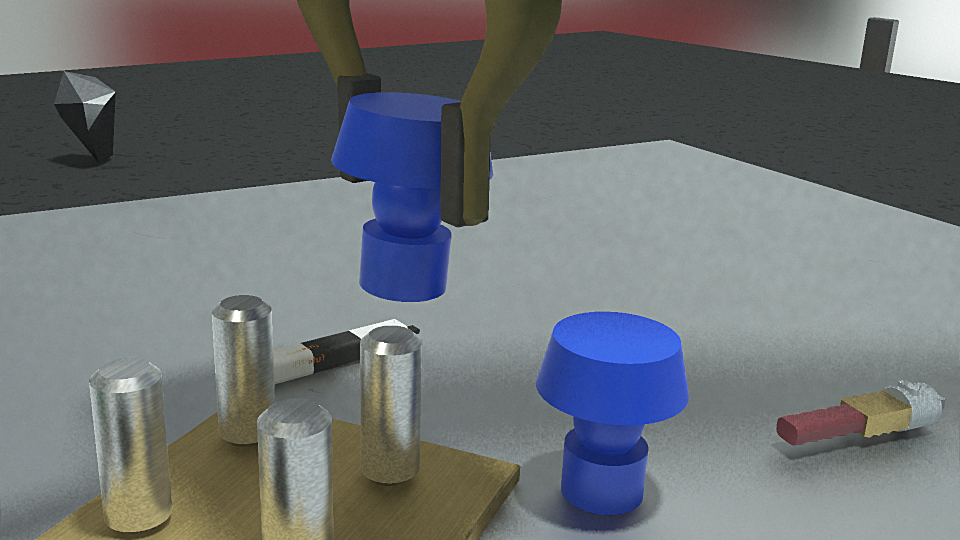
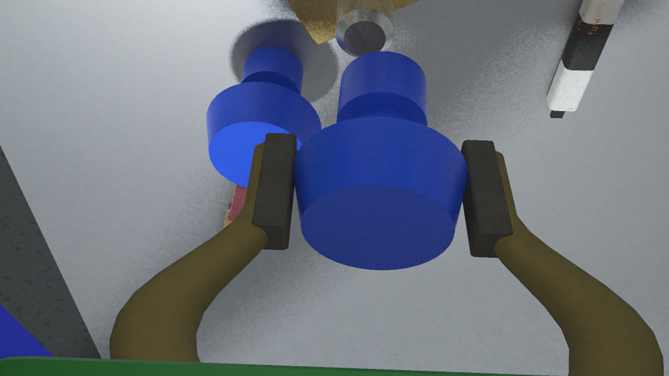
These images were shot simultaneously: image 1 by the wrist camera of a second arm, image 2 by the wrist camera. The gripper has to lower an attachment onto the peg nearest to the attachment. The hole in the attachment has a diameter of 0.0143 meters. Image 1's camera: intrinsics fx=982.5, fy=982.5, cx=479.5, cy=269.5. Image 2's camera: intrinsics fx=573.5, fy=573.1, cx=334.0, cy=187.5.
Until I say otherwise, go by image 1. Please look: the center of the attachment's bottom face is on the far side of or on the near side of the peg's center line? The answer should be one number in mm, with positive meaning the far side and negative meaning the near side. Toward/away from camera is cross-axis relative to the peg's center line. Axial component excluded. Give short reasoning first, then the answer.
Image 1: leading end at [402, 285], peg at [391, 334]
Image 2: leading end at [383, 84], peg at [364, 39]
Let g be the gap along the axis, d the offset away from image 1's camera, and s the offset to the right in image 1
s ≈ 2.5 mm
In image 1 it looks 11.1 mm out along the axis: 0.91 g + 0.41 d = 11.1
In image 2 it looks 4.5 mm across the axis (right is positive): 0.81 d - 0.59 s = 4.5
Solving: g = 8.9 mm, d = 7.4 mm
=> 7.4
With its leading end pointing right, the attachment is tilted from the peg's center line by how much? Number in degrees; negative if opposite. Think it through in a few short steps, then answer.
Leading end at [402, 285]
30 mm back along its center line: [413, 158]
If it were straight, that would be at [404, 158]
The difference has a component of 9.0 px right
At about 4.58 px/mm, that's 9.0 / 4.58 = 2.0 mm
Its rear end leans asin(2.0 / 30) = 4° that way, so its leading end points left
=> -4
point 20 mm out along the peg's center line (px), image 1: [392, 250]
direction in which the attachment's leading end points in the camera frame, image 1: [-0.10, 0.93, 0.34]
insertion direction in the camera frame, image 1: [-0.04, 0.94, 0.34]
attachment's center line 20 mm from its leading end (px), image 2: [380, 147]
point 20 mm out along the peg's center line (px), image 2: [363, 94]
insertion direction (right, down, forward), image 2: [0.04, -0.76, 0.65]
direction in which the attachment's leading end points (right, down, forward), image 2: [0.08, -0.79, 0.61]
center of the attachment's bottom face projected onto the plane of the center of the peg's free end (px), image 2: [382, 61]
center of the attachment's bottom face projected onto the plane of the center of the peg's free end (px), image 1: [402, 321]
